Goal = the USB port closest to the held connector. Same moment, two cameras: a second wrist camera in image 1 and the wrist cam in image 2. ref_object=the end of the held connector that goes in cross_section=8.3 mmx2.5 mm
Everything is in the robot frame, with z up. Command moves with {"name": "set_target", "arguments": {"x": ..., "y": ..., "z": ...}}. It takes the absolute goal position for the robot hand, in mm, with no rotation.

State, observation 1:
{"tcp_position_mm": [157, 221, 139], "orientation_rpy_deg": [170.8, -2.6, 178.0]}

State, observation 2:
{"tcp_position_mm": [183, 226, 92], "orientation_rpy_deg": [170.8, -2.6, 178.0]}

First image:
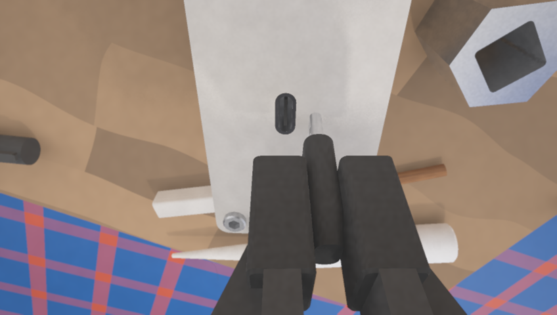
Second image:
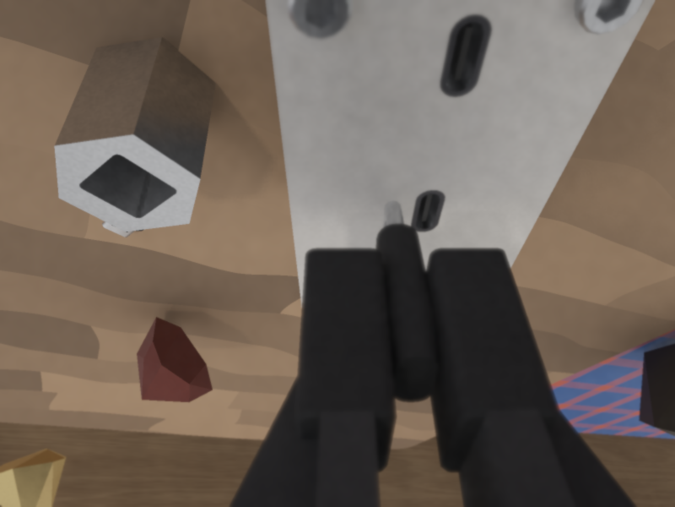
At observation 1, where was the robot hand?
[157, 221, 139]
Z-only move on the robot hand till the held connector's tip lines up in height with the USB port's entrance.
{"name": "set_target", "arguments": {"x": 183, "y": 226, "z": 89}}
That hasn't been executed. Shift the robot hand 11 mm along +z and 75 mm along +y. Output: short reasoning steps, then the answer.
Now at [183, 226, 92]
Move by [0, 75, 11]
x: 183 + 0 = 183
y: 226 + 75 = 301
z: 92 + 11 = 103
So: {"name": "set_target", "arguments": {"x": 183, "y": 301, "z": 103}}
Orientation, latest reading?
[170.8, -2.6, 178.0]
